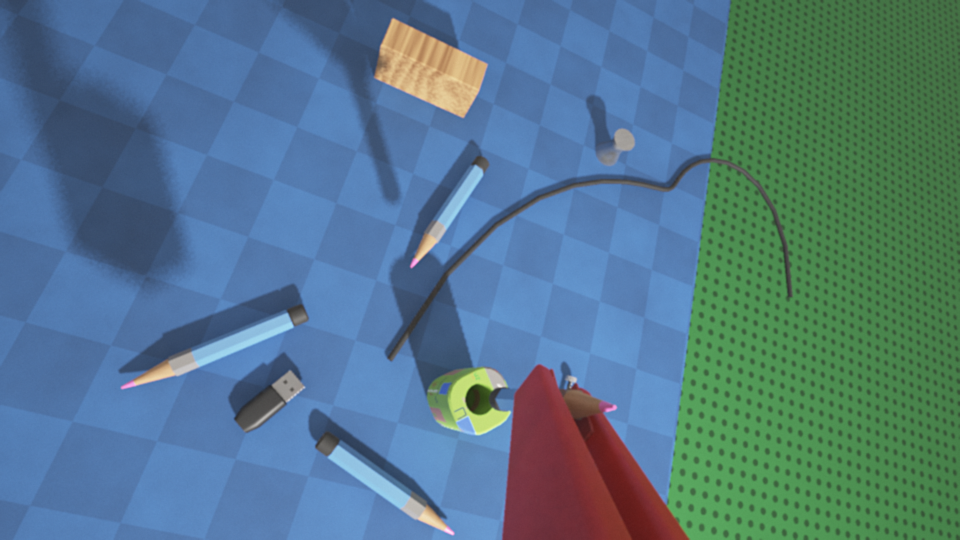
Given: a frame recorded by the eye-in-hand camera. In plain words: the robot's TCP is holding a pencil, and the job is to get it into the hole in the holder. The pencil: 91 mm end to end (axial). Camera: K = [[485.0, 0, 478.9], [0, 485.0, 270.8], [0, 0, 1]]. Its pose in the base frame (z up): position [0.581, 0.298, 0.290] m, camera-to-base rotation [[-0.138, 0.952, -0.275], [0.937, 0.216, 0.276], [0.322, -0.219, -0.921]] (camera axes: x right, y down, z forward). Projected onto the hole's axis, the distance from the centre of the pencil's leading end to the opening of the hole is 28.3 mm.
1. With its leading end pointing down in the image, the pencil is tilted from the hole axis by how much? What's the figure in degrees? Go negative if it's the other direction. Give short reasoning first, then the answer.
Leading end at (499, 399)
50 mm back along its center line: (549, 402)
If it were straight, that would be at (549, 402)
The difference has a component of 0.2 px down in the image
At about 2.87 px/mm, that's 0.2 / 2.87 = 0.1 mm
Its back end leans asin(0.1 / 50) = 0° that way
Final answer: 0
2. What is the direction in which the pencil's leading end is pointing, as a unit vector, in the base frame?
[0.00, 0.00, -1.00]
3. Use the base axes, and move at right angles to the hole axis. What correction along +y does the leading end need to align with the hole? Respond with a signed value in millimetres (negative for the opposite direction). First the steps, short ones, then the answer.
Move down in the image ≈ 0.6 mm, along [1.00, 0.07, 0.00]
Move farther from the camera ≈ 0.5 mm, along [-0.07, 1.00, 0.00]
y: 0.6 × 0.07 + 0.5 × 1.0 = 0.5 mm
Final answer: 0.5
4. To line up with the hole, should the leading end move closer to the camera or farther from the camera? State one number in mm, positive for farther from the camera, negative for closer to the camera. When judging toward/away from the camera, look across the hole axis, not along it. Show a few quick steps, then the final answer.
Leading end at (499, 399), hole at (479, 399)
Gap along the axis ≈ 28.3 mm
Pushed straight in, it lands at (479, 397)
Its miss has a component of 0.9 px closer to the camera
Scale that way ≈ 1.86 px/mm
Offset = 0.9 / 1.86 = 0.5 mm
Final answer: 0.5
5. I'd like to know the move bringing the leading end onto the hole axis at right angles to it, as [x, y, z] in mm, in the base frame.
[0.6, 0.5, 0.0]
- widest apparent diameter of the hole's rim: 32 px
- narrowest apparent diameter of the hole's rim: 29 px
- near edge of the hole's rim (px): (465, 398)
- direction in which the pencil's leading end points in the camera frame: [-0.32, 0.22, 0.92]
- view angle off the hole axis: 19°
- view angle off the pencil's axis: 21°
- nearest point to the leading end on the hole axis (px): (500, 400)
